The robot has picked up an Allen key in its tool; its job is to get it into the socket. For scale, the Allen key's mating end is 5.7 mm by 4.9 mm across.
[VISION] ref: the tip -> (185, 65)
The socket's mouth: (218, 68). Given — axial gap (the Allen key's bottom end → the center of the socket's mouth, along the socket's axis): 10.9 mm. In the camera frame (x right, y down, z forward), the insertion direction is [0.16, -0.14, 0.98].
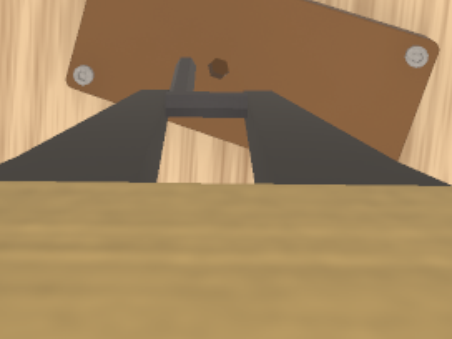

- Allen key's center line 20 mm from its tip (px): (183, 81)
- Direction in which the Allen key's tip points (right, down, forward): [0.01, -0.17, 0.98]
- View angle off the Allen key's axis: 12°
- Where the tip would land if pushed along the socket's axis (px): (192, 59)
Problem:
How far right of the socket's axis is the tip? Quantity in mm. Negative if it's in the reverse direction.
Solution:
-7.6
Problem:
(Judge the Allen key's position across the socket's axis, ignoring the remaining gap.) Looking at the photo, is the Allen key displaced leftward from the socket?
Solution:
Yes
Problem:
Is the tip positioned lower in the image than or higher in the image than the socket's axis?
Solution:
Higher
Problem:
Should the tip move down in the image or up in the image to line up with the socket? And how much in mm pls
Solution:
2.5 mm down
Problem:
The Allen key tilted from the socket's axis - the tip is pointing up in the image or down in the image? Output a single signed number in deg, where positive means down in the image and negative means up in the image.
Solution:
-2
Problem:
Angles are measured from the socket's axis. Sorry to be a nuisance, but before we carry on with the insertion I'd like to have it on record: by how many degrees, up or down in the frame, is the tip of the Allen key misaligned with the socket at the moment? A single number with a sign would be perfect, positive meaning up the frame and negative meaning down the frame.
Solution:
+2°
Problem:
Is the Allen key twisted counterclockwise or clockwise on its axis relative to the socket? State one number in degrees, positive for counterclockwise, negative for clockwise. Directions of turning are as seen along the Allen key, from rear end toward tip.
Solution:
16
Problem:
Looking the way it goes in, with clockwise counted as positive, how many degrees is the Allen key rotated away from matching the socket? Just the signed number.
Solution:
-16
